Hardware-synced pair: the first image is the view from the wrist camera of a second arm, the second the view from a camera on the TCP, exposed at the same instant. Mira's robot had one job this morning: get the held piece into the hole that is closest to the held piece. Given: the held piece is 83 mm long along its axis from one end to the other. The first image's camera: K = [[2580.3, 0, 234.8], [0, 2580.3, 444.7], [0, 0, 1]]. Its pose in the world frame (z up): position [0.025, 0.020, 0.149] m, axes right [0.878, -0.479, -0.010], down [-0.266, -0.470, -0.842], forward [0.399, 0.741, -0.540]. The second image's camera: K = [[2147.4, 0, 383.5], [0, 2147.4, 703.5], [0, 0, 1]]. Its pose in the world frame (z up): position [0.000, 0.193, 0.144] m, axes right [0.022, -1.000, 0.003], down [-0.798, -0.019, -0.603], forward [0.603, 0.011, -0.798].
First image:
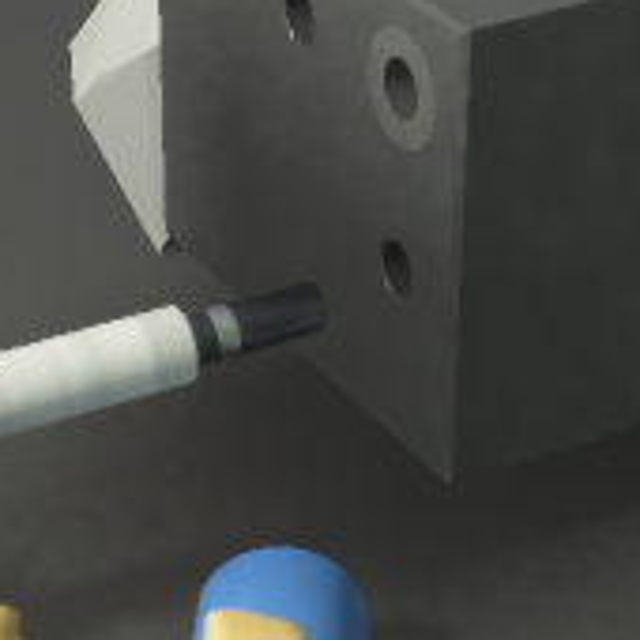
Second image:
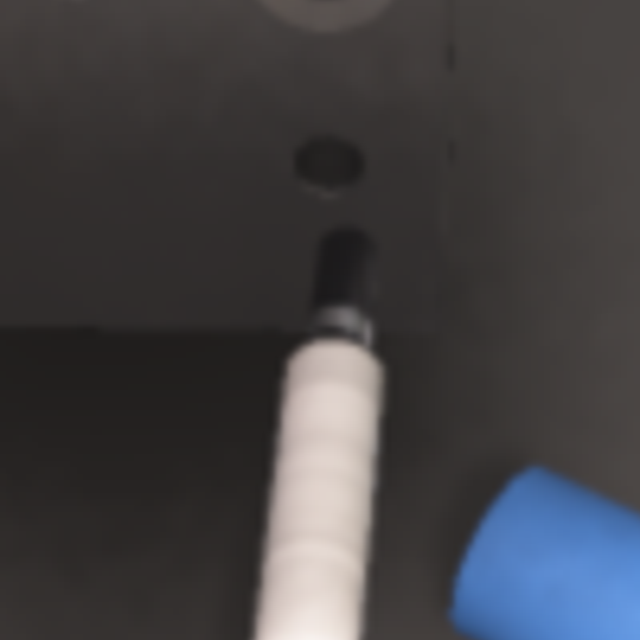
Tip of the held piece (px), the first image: [315, 305]
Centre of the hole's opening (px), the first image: [396, 269]
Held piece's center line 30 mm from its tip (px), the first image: [14, 391]
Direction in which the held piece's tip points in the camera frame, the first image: [0.90, -0.27, 0.35]
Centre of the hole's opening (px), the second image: [328, 165]
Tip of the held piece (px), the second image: [348, 249]
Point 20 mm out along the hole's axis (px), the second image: [318, 336]
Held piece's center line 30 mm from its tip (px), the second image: [317, 542]
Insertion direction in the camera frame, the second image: [0.02, -0.80, 0.60]
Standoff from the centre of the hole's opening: 9.9 mm
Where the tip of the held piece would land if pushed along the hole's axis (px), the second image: [351, 168]
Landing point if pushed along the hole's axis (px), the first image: [406, 280]
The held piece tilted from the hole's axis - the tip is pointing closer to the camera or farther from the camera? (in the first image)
Closer
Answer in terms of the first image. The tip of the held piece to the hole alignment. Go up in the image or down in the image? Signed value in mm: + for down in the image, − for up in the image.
-1.2
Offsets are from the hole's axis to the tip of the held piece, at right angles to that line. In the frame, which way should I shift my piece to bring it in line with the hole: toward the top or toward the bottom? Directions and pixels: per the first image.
top
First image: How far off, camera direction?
1.5 mm too close to the camera.
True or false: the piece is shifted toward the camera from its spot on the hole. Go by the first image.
True
